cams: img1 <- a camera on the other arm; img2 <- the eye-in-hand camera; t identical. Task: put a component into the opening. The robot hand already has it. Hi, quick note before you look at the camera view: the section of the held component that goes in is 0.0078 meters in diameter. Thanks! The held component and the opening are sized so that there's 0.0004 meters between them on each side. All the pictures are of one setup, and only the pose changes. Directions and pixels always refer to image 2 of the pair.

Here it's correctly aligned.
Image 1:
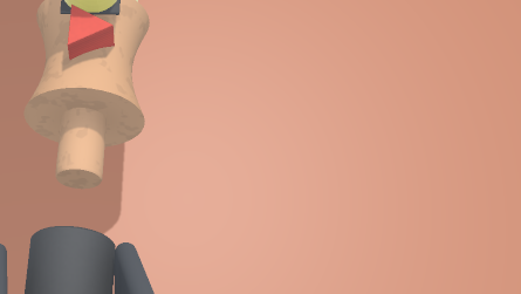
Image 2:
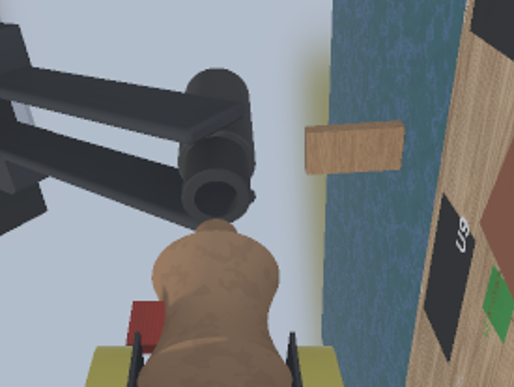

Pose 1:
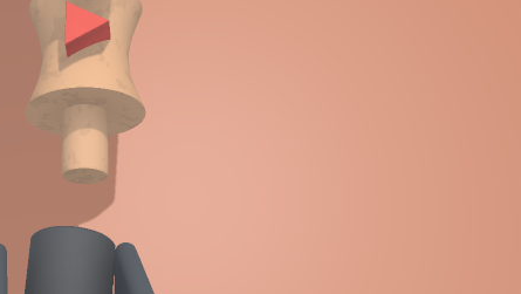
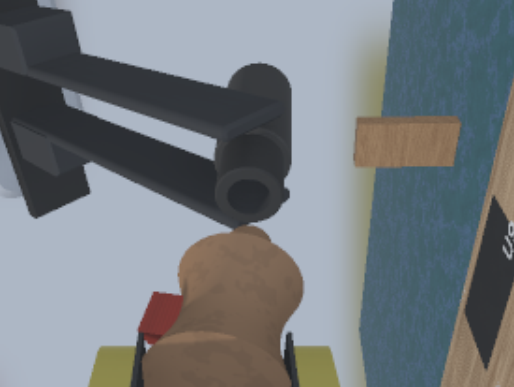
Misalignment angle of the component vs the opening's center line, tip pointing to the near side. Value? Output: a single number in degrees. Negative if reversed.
-4
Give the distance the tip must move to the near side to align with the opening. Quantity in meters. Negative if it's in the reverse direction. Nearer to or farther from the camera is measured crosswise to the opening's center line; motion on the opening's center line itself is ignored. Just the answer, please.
0.0009
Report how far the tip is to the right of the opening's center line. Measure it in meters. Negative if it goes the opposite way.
0.0010
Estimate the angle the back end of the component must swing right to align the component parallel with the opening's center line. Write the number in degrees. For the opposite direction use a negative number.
5

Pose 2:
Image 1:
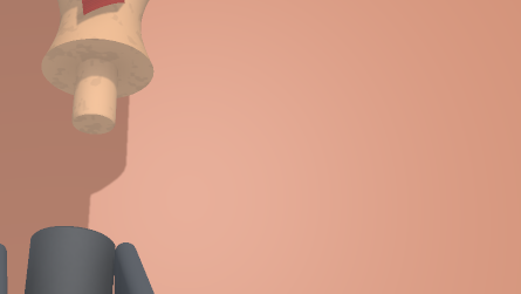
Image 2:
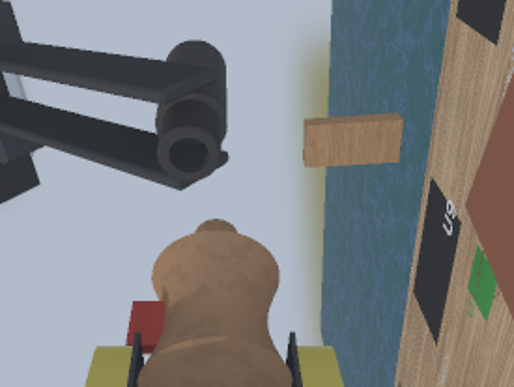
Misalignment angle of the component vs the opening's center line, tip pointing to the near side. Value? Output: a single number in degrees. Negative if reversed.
-1
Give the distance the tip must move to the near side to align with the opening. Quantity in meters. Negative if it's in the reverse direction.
0.0009
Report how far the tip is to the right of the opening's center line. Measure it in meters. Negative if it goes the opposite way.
0.0059
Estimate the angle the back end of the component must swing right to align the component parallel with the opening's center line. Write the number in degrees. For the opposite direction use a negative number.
0

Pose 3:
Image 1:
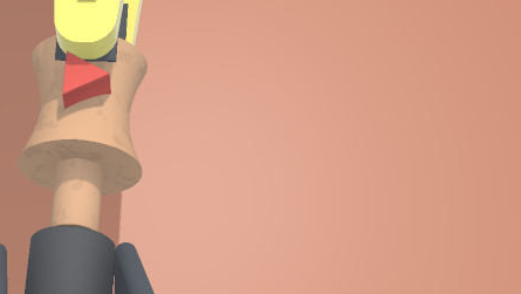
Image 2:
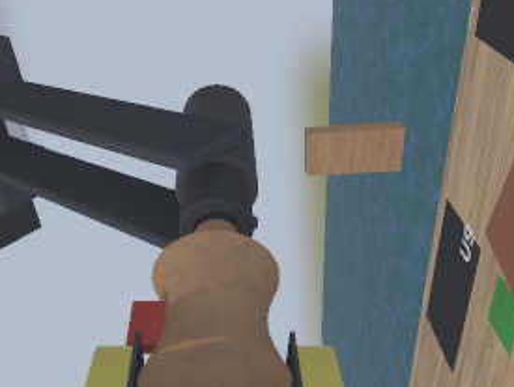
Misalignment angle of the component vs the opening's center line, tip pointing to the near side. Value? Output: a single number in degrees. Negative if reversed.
0
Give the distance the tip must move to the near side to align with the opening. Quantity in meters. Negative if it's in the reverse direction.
0.0000
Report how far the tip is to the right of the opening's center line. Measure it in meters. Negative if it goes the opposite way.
0.0000
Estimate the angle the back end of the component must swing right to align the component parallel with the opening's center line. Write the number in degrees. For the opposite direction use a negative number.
0

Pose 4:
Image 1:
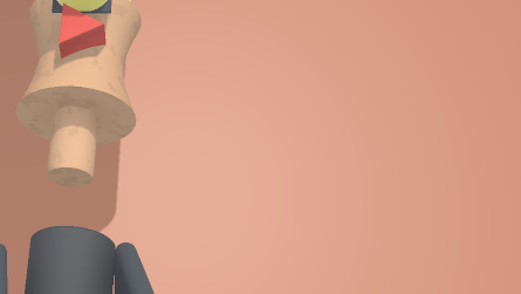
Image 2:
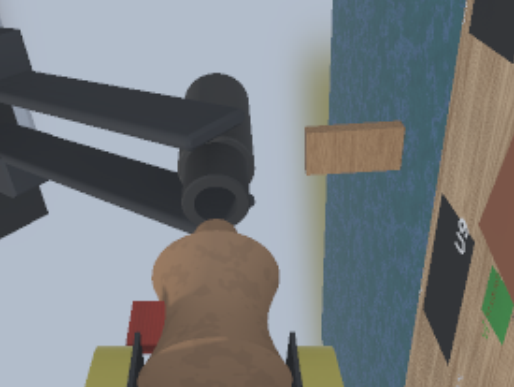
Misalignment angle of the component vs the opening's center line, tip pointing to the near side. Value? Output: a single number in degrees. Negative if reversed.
0
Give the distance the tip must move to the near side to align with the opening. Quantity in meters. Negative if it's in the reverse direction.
-0.0015
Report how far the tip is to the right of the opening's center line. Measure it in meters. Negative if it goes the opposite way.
0.0001
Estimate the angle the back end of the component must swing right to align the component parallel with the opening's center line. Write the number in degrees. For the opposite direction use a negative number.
0

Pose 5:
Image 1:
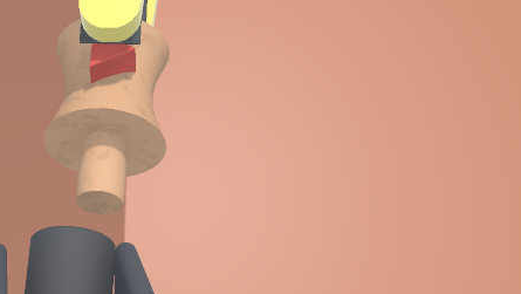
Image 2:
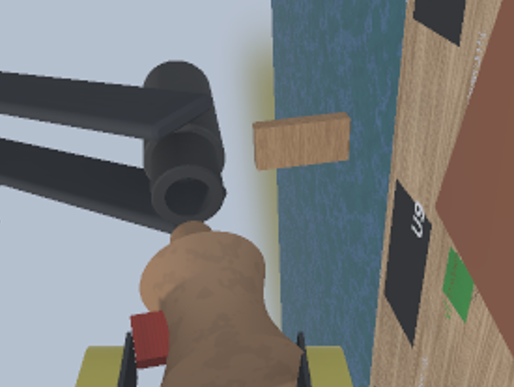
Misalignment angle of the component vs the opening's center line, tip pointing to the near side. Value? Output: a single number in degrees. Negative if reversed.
0
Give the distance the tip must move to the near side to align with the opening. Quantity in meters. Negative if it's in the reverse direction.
0.0037
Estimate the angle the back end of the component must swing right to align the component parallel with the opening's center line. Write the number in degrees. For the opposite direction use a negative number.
-7
